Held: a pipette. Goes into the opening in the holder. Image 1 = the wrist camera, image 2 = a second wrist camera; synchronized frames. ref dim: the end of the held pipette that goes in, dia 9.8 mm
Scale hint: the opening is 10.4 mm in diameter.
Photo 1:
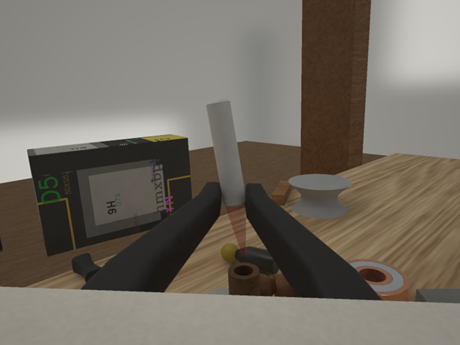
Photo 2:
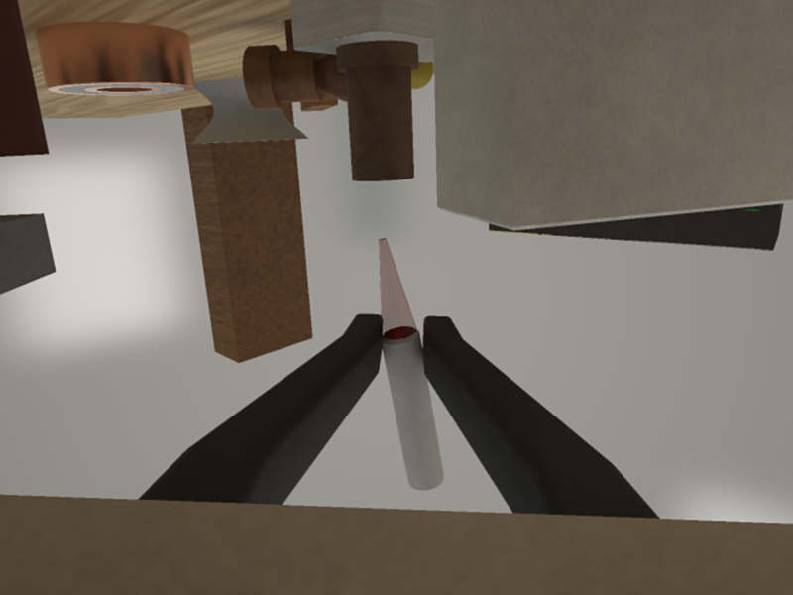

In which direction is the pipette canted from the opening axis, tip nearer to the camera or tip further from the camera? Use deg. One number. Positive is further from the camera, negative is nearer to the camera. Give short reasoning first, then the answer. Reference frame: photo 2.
Tip at [382, 239]
50 mm back along its center line: [413, 408]
If it were straight, that would be at [390, 413]
The difference has a component of 3.1 px further from the camera
At about 1.66 px/mm, that's 3.1 / 1.66 = 1.9 mm
Its tail end leans asin(1.9 / 50) = 2° that way, so its tip points nearer to the camera
Answer: -2
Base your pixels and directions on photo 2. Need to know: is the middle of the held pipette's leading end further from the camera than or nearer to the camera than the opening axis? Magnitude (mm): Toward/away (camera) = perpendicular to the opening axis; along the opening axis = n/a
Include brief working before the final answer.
Photo 2: tip at [382, 239], opening at [383, 178]
Photo 1: tip at [244, 255], opening at [243, 270]
Let g be the gap along the axis, d the offset away from photo 2's camera, and s the offset to the right in photo 2
s ≈ -1.0 mm
In photo 2 it looks 15.2 mm out along the axis: 1.0 g - 0.07 d = 15.2
In photo 1 it looks 7.1 mm out along the axis: 0.86 g + 0.5 d + 0.02 s = 7.1
Solving: g = 14.5 mm, d = -10.6 mm
Answer: Nearer, 10.6 mm
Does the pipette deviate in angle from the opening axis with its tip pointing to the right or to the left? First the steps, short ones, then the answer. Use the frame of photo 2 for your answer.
Tip at [382, 239]
50 mm back along its center line: [413, 408]
If it were straight, that would be at [390, 413]
The difference has a component of 22.7 px to the right
At about 3.51 px/mm, that's 22.7 / 3.51 = 6.5 mm
Its tail end leans asin(6.5 / 50) = 7° that way, so its tip points to the left
Answer: Left
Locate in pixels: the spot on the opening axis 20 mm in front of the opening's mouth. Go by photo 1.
[242, 235]
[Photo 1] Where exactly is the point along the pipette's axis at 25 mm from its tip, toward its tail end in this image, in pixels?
[235, 206]
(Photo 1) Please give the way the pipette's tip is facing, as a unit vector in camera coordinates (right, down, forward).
[0.17, 0.97, 0.18]
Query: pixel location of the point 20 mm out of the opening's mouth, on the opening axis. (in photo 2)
[386, 251]
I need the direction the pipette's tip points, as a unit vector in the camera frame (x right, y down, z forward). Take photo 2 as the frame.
[-0.17, -0.94, -0.31]
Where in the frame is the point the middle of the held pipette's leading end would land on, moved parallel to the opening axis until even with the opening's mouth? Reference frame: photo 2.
[379, 181]
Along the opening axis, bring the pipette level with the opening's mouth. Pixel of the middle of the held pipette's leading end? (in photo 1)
[244, 281]
